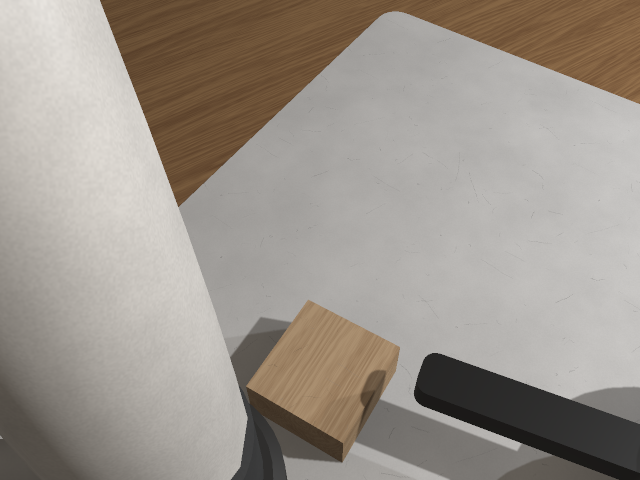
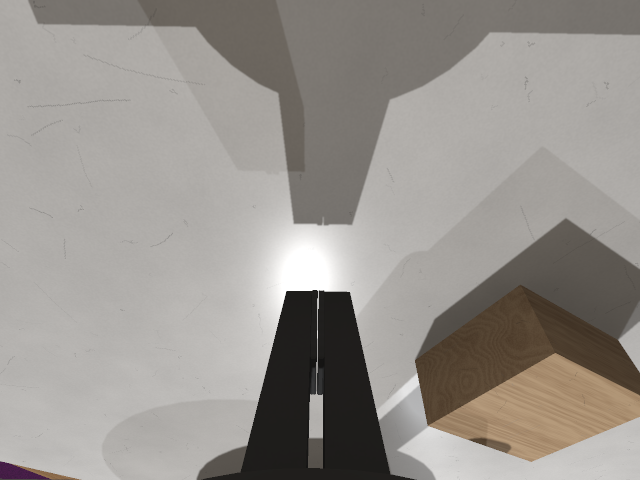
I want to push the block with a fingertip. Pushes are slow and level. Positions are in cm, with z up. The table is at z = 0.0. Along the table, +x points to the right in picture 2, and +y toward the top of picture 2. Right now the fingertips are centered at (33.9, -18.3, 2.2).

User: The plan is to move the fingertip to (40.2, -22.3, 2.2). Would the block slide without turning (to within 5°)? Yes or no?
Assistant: Yes

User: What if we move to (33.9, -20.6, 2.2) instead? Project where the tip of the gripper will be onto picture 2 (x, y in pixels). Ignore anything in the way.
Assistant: (318, 353)

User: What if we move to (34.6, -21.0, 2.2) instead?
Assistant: (340, 360)

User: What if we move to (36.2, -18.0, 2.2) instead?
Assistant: (397, 302)

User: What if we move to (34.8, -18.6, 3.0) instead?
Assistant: (349, 339)

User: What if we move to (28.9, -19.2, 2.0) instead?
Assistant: (159, 320)
